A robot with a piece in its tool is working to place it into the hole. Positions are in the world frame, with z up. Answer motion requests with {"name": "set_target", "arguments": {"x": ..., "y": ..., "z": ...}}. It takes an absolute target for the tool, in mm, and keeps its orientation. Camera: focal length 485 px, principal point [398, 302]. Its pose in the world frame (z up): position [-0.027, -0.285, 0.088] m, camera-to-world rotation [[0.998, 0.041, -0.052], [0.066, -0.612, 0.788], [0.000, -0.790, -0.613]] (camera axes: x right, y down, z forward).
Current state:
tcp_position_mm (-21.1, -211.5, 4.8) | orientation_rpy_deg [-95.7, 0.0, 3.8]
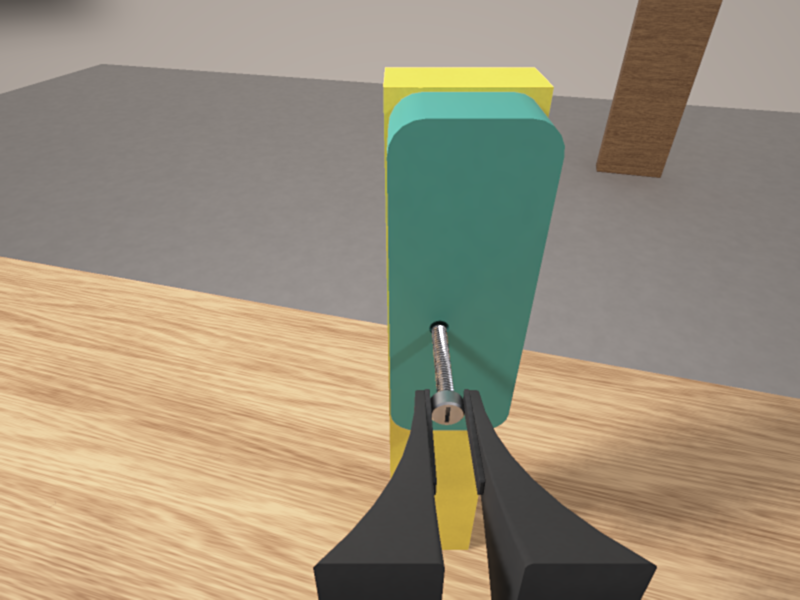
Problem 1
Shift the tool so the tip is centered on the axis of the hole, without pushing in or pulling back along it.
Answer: {"name": "set_target", "arguments": {"x": -21.1, "y": -211.5, "z": 5.4}}
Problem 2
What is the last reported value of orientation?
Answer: [-95.7, 0.0, 3.8]
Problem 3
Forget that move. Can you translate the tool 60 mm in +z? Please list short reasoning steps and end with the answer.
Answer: Now at (-21.1, -211.5, 4.8)
Move by (0.0, 0.0, 60.0)
x: -21.1 + 0.0 = -21.1
y: -211.5 + 0.0 = -211.5
z: 4.8 + 60.0 = 64.8
So: {"name": "set_target", "arguments": {"x": -21.1, "y": -211.5, "z": 64.8}}
